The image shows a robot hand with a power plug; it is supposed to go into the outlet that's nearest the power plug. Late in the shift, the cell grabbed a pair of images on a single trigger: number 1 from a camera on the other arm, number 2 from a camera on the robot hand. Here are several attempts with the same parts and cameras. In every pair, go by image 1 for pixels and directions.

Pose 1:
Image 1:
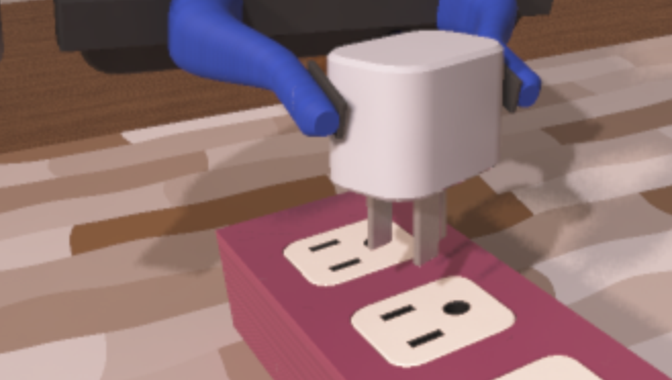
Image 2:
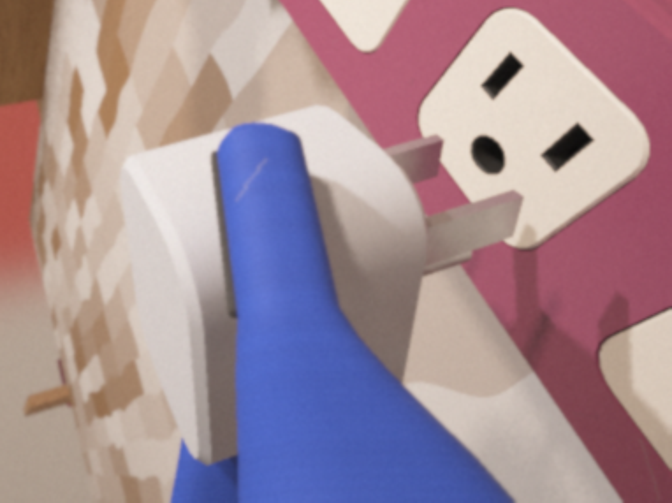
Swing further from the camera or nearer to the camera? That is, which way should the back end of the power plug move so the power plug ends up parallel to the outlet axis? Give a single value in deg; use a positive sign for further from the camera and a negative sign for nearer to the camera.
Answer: -3

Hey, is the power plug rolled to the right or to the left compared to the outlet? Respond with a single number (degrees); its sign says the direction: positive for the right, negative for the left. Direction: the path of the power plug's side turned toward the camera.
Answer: +23
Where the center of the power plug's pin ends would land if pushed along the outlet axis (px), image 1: (423, 297)
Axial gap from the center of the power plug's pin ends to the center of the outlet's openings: 12.9 mm

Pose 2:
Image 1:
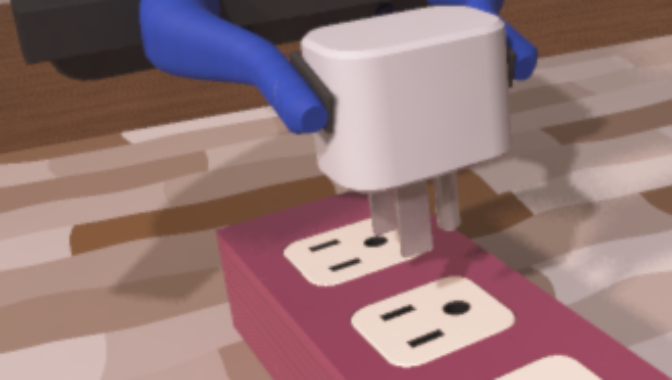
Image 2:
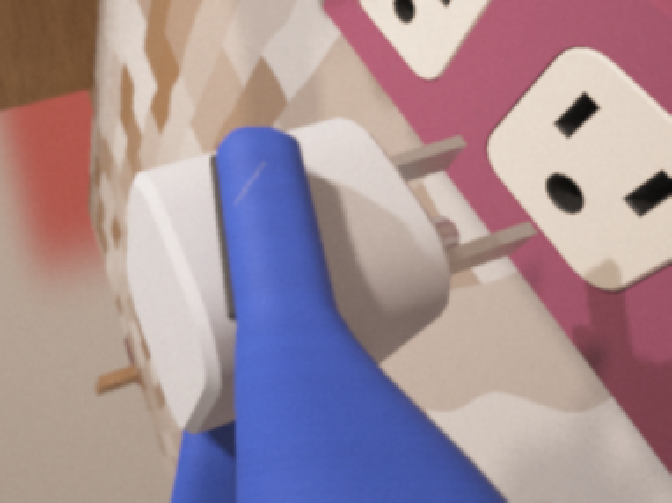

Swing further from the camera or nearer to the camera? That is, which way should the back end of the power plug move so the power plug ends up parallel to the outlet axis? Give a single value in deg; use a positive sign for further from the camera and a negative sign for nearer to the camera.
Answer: 0

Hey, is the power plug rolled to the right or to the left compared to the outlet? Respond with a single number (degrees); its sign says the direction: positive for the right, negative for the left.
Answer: 0
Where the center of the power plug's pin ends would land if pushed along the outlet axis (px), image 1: (432, 317)
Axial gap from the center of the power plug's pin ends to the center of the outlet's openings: 19.7 mm

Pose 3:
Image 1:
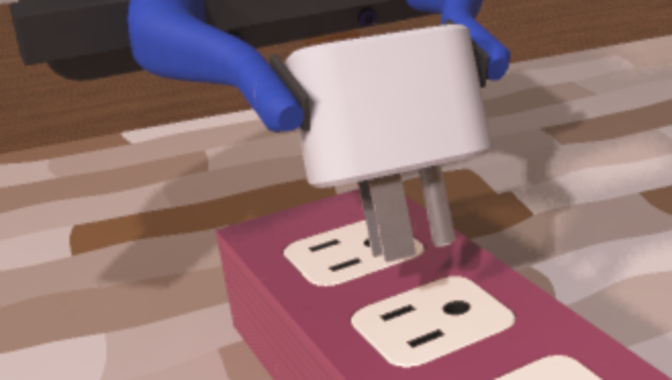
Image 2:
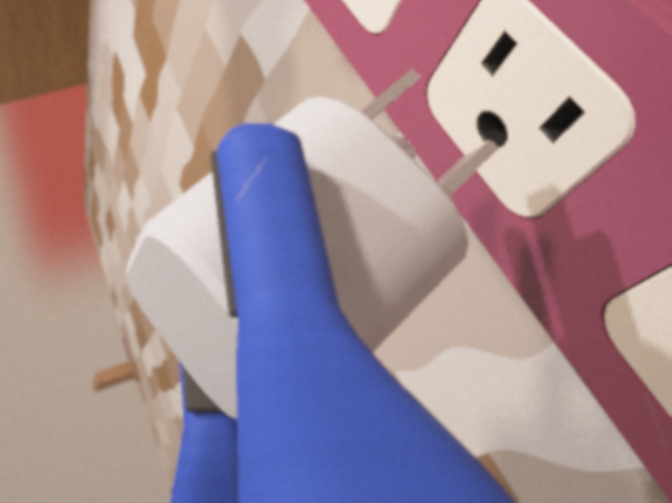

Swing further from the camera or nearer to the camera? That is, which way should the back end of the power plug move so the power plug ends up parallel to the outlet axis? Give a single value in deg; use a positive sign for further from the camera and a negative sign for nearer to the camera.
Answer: -20

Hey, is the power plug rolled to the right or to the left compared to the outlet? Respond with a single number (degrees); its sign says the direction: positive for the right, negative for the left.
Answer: -11
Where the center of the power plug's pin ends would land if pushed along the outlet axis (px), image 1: (425, 318)
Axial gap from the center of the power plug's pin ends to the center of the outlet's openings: 16.3 mm

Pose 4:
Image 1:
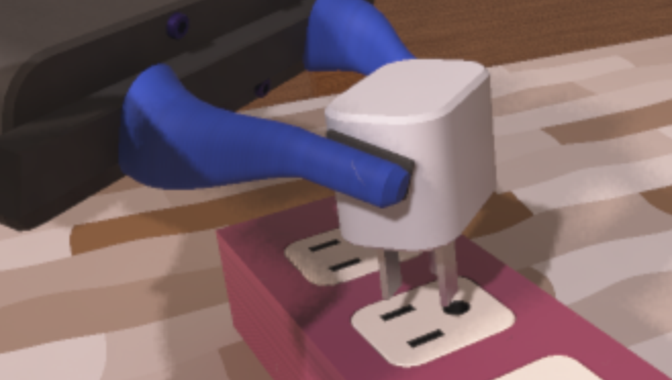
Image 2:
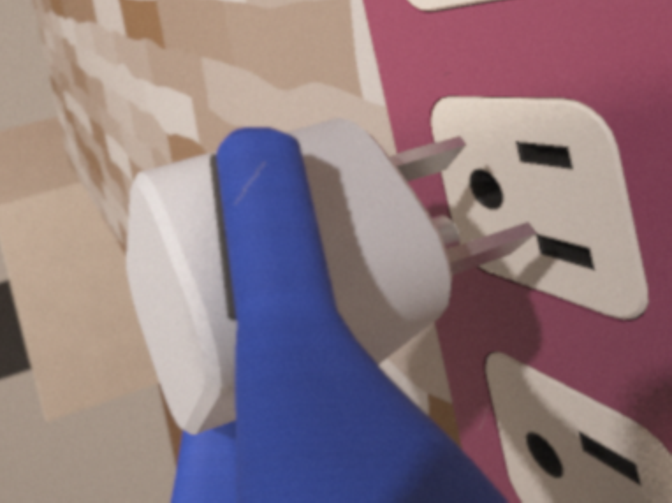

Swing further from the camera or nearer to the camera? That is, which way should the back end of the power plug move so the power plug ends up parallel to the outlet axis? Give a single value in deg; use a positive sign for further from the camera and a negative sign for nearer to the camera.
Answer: 0

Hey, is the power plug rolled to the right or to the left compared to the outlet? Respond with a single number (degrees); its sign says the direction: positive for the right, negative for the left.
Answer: +39
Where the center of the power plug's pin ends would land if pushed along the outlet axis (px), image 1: (433, 316)
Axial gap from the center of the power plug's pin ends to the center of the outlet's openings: 8.1 mm
